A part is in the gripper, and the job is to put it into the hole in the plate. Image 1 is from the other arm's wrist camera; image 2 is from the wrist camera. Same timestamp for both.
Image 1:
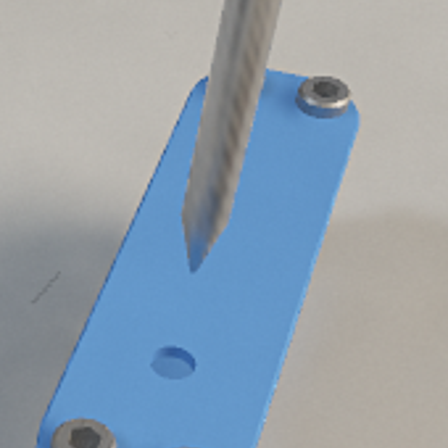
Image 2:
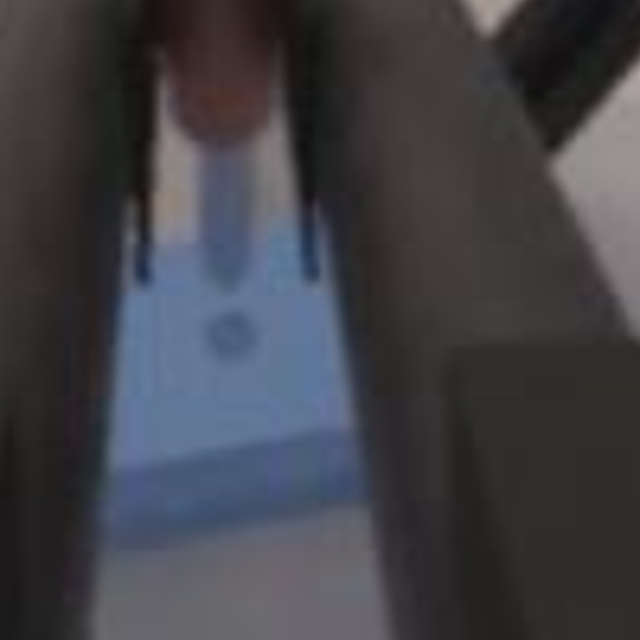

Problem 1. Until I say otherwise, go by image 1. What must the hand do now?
It's lined up and straight, so push it straight in.

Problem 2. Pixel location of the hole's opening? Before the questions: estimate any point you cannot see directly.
(172, 362)

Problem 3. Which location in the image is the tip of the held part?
(193, 270)

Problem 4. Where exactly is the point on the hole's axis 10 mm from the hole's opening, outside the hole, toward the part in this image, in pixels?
(187, 295)

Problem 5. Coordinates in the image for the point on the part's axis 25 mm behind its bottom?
(241, 54)

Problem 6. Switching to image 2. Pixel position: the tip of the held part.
(227, 289)

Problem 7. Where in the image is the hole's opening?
(230, 337)

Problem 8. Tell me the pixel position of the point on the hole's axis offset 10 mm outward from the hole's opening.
(229, 302)

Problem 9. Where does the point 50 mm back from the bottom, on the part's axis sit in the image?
(219, 46)

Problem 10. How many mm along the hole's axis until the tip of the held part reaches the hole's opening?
13 mm

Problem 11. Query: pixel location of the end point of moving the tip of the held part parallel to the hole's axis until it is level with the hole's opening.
(229, 337)

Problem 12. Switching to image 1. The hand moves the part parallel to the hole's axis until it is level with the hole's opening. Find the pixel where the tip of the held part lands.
(172, 362)
